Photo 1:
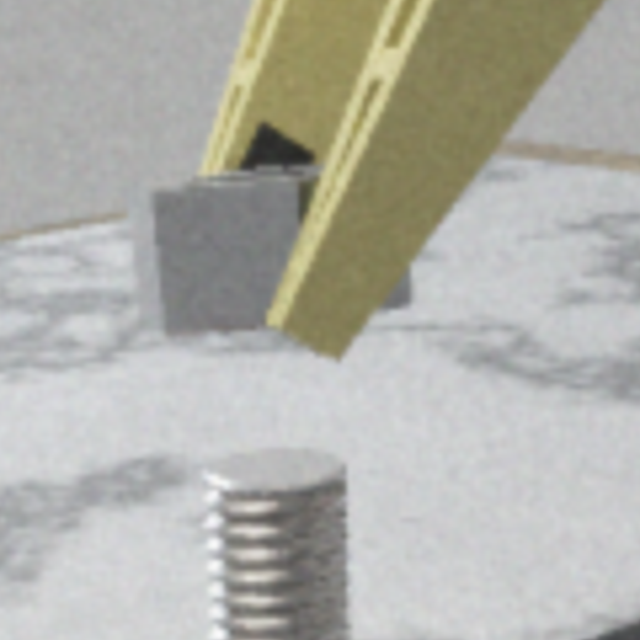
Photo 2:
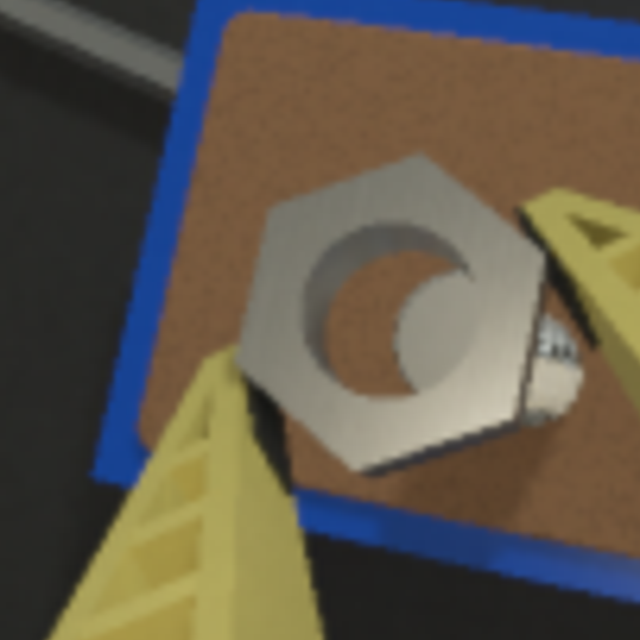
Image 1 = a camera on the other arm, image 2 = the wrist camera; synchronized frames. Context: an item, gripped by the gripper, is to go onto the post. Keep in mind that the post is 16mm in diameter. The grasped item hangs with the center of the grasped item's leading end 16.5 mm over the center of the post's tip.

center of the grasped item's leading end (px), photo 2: [407, 332]
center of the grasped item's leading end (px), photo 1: [273, 314]
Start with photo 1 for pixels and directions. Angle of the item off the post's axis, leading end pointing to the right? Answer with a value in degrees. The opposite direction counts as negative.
2
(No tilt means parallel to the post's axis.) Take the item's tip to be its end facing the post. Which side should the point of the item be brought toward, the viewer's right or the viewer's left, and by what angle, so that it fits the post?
The viewer's left, 2°
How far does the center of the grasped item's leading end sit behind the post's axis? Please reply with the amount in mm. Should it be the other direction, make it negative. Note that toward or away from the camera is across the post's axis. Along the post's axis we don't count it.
-2.5
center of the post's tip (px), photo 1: [274, 466]
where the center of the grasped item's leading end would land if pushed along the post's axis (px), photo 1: [279, 472]
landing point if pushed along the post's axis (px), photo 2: [440, 347]
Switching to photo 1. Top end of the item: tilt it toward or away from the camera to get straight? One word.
toward
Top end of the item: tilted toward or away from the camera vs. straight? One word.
away
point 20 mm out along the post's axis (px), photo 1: [267, 275]
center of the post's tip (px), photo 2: [462, 340]
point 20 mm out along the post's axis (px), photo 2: [423, 321]
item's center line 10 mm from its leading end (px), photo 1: [265, 212]
